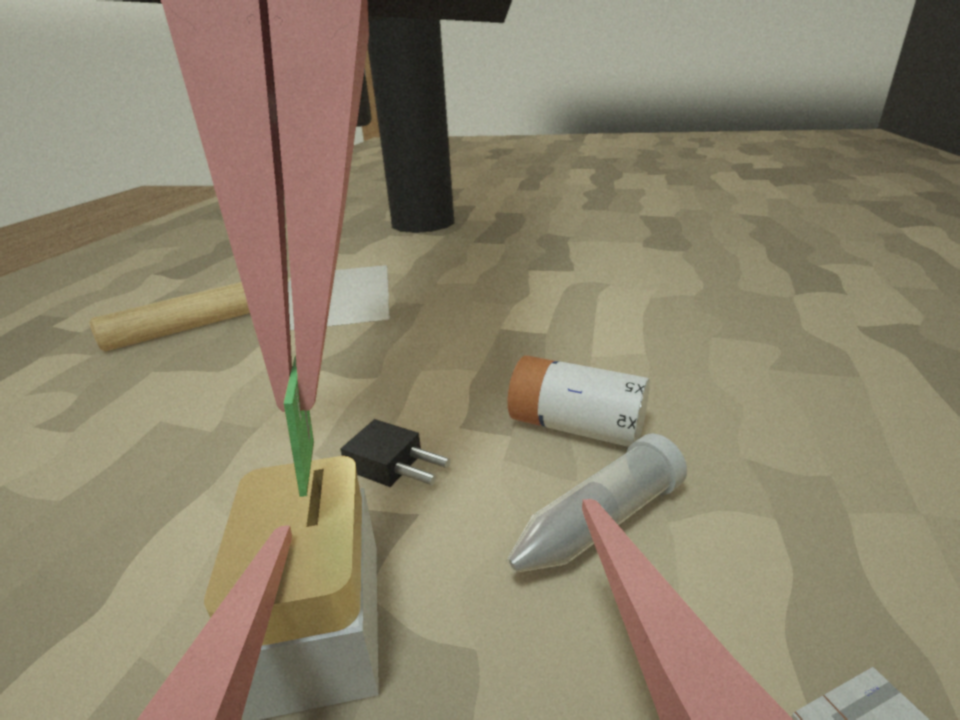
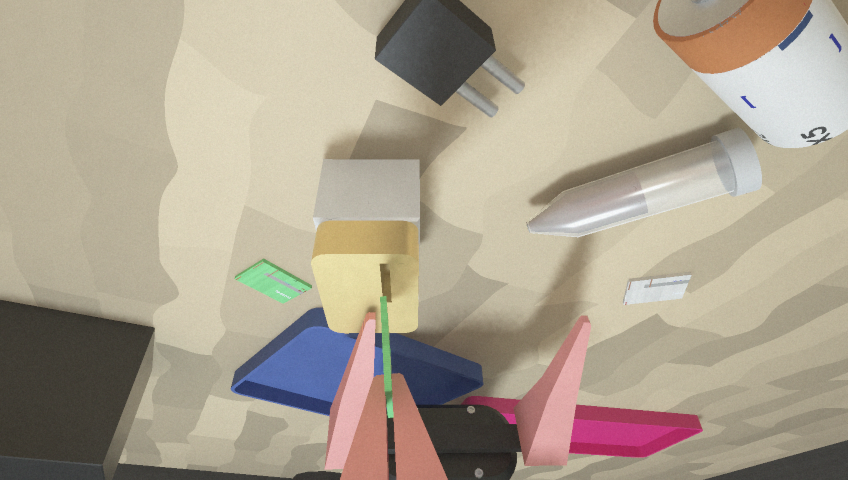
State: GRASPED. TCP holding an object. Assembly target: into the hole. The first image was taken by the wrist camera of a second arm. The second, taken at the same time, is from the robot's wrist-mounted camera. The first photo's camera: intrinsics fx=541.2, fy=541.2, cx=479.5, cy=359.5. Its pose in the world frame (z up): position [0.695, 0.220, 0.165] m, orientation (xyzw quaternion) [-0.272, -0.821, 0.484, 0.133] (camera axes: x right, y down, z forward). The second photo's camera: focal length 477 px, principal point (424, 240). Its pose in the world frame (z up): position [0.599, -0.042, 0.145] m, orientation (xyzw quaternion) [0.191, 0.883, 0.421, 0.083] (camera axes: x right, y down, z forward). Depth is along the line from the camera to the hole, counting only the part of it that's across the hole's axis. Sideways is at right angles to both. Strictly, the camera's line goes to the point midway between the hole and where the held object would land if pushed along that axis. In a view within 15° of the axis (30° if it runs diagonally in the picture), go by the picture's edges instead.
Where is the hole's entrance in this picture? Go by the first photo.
(315, 495)

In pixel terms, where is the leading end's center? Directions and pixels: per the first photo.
(307, 468)

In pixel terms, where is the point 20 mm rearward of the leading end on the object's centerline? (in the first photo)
(298, 413)

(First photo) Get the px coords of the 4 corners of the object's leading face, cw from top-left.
(307, 443), (314, 442), (307, 496), (299, 497)

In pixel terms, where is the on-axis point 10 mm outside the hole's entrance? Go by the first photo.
(309, 471)

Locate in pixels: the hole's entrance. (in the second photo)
(386, 283)

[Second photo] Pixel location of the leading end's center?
(384, 313)

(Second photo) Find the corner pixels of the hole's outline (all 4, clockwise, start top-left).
(379, 263), (389, 263), (391, 302), (383, 302)

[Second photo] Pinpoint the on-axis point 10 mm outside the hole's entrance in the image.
(384, 307)

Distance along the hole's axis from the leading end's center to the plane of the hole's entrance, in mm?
11.9 mm

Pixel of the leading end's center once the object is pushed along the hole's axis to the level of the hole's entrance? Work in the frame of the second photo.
(386, 285)

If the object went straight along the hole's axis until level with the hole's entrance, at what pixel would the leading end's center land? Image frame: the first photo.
(315, 498)

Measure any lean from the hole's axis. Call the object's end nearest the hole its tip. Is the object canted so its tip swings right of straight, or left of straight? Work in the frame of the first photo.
Left

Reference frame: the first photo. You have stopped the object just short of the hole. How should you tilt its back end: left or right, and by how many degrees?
Left, 4°

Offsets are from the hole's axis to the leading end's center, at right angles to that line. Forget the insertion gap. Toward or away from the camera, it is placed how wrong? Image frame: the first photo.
Too much toward the camera

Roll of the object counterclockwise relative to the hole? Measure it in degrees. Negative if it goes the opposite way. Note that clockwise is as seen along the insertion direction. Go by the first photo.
0
